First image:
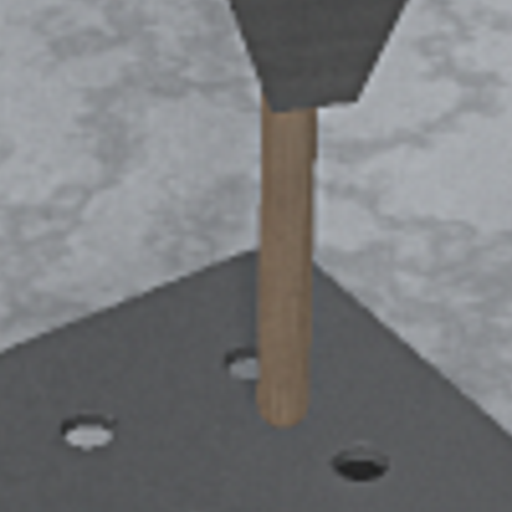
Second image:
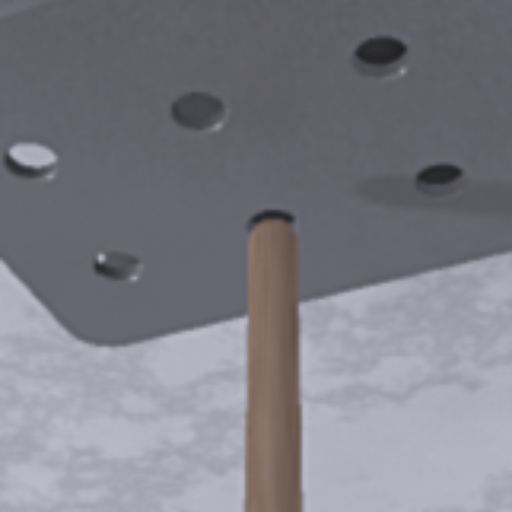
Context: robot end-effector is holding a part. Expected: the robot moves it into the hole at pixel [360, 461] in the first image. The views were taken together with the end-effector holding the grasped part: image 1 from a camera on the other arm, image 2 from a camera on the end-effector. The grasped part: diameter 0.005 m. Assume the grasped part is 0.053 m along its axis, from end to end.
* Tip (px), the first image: [282, 422]
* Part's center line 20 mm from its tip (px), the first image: [286, 252]
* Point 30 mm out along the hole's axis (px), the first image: [371, 208]
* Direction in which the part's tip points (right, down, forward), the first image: [0.06, 0.69, 0.72]
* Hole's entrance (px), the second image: [272, 226]
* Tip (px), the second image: [273, 225]
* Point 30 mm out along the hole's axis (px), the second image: [272, 476]
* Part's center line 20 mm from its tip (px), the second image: [273, 395]
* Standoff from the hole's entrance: 6.2 mm
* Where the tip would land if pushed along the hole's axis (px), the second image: [273, 179]
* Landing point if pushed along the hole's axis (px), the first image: [281, 471]
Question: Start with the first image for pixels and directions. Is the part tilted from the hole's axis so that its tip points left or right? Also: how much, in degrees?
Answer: 0.0 degrees
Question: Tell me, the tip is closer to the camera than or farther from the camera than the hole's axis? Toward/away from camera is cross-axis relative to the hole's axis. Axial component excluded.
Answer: Closer
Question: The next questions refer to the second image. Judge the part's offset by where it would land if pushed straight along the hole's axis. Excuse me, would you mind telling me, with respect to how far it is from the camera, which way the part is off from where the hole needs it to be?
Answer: Too near the camera
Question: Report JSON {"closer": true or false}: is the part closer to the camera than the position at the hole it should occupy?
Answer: {"closer": true}
